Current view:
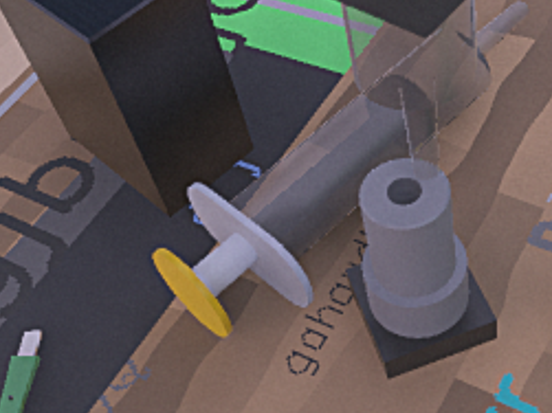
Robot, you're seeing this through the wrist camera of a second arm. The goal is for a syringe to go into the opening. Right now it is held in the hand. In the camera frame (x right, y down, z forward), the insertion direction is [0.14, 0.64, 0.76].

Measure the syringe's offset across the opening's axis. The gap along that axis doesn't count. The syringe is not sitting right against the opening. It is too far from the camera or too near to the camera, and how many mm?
Too far from the camera, by 1.1 mm.
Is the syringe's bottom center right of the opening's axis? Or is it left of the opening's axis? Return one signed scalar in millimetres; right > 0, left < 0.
4.0
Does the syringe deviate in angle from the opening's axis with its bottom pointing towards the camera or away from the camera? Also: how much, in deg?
towards, 1°
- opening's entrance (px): (404, 191)
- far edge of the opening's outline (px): (402, 177)
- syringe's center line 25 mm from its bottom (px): (413, 54)
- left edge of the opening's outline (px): (386, 193)
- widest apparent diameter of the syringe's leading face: 26 px
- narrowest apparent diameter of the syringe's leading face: 19 px
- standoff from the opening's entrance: 3.4 mm
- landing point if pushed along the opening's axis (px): (427, 183)
